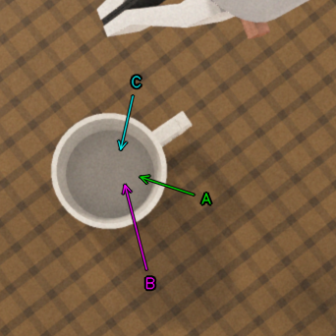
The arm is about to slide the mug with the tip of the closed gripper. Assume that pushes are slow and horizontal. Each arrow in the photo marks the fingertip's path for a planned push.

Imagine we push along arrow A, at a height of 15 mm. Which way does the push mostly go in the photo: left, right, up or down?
left

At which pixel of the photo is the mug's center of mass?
[116, 168]

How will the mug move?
It slides along with almost no turn.
